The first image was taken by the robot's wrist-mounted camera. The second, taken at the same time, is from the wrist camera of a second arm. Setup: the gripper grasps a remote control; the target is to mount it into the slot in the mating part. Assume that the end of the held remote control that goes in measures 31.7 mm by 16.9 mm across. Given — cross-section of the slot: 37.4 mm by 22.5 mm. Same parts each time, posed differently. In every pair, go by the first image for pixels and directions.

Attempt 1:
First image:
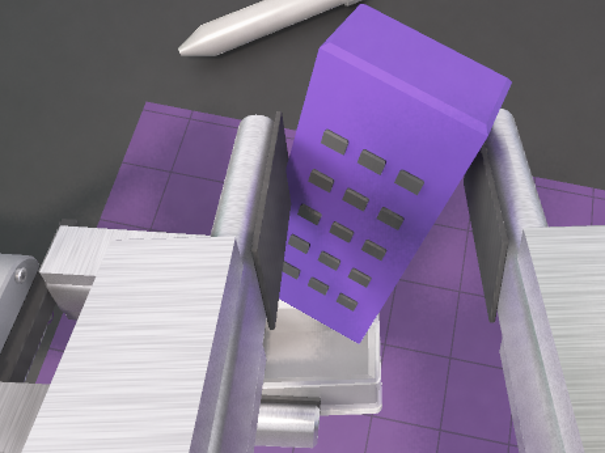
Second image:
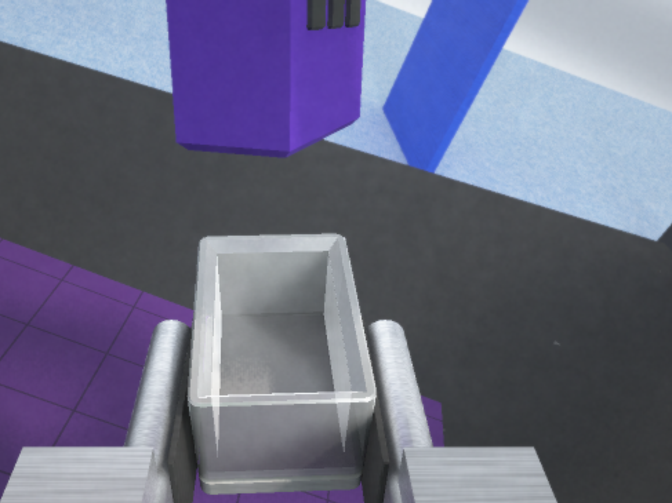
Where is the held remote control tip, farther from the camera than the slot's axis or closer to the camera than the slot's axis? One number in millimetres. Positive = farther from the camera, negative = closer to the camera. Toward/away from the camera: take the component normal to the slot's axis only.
-1.9
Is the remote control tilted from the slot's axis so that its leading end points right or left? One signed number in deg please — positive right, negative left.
-17
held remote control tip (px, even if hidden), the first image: (320, 291)

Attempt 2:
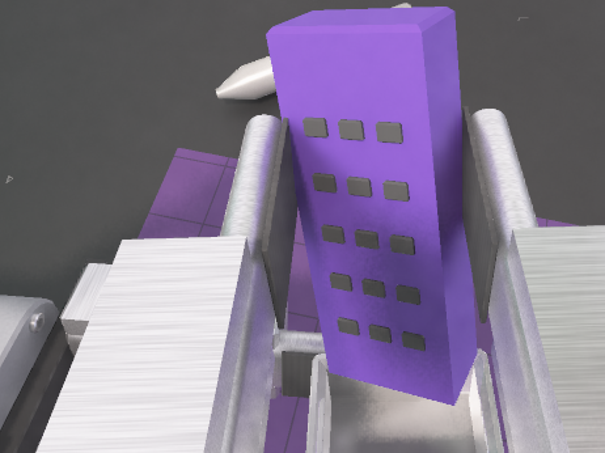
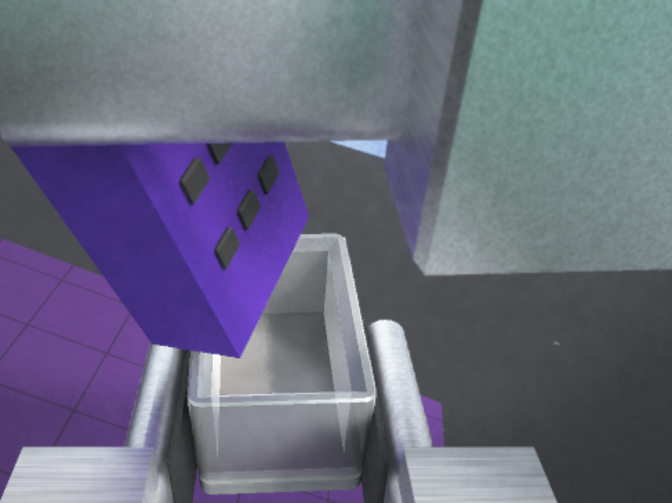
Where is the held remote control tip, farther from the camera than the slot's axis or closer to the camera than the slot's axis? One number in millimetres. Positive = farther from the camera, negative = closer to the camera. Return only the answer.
7.1
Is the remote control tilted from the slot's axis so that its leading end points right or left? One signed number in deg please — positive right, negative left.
6
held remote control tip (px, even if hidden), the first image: (403, 366)

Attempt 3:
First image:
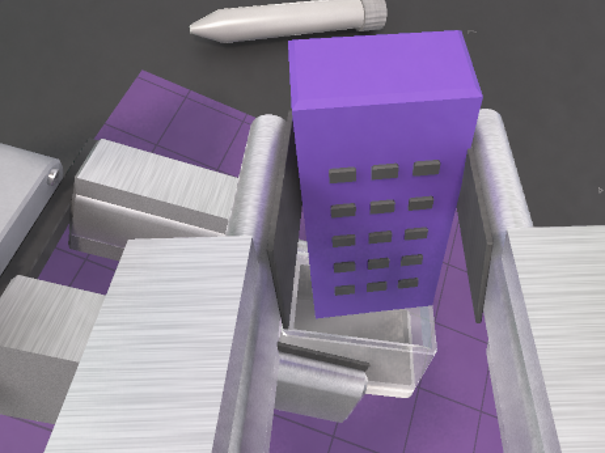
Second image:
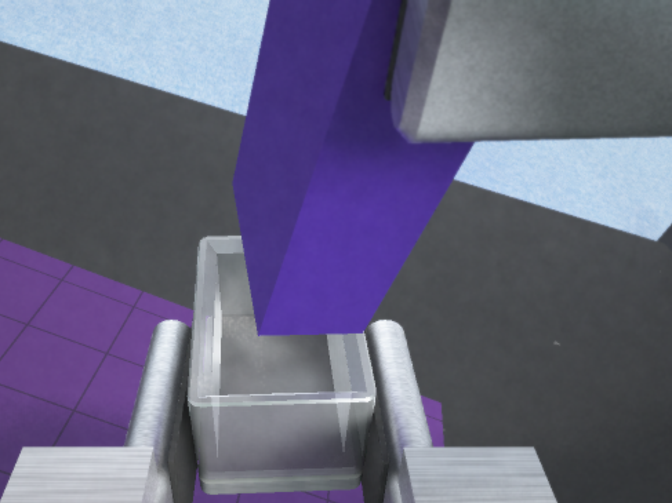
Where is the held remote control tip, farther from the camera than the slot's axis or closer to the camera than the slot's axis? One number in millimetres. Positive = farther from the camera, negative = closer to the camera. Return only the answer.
-2.4
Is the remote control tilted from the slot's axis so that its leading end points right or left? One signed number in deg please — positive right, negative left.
9
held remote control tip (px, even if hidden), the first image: (370, 285)
